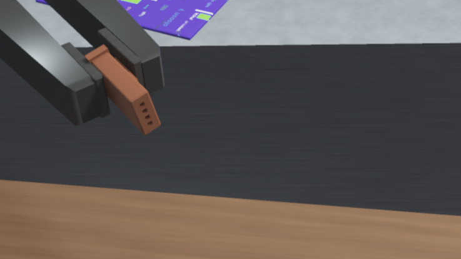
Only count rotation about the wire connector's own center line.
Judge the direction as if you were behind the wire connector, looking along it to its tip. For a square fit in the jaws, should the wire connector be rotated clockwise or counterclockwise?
Counterclockwise
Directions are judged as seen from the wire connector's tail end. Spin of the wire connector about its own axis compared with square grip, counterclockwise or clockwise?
Clockwise
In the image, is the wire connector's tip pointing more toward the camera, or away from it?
Toward
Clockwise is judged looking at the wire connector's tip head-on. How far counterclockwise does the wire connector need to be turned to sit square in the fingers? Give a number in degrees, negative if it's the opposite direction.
-11
